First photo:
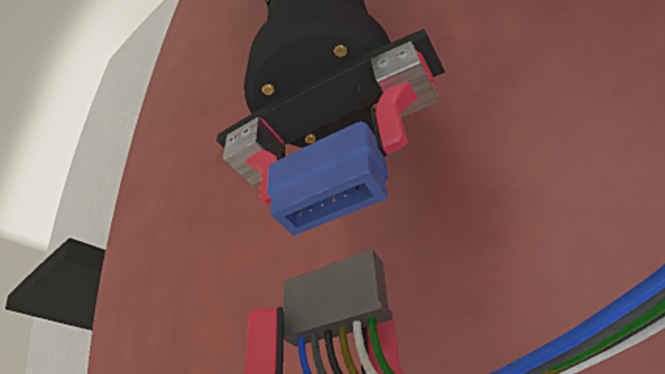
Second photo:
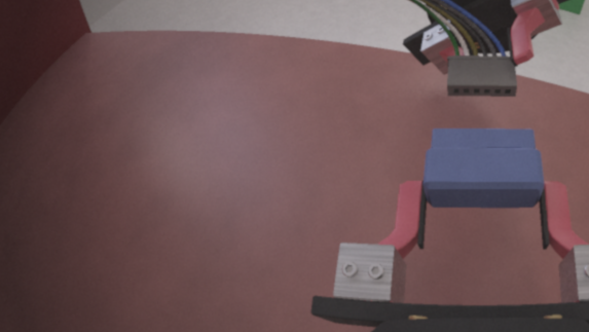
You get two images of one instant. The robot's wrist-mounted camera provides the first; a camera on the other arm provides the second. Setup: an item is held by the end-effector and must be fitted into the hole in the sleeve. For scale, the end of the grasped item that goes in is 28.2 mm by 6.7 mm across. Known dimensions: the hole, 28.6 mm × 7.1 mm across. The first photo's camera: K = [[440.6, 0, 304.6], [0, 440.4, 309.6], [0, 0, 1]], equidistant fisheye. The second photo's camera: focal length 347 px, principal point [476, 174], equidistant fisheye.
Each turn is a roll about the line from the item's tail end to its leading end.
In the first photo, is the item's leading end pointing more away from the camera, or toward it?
away

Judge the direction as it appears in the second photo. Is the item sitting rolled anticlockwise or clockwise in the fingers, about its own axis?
clockwise

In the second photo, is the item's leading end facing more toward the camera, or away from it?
toward

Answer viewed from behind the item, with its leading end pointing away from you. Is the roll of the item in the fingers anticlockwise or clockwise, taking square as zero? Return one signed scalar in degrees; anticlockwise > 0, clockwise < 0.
31.6
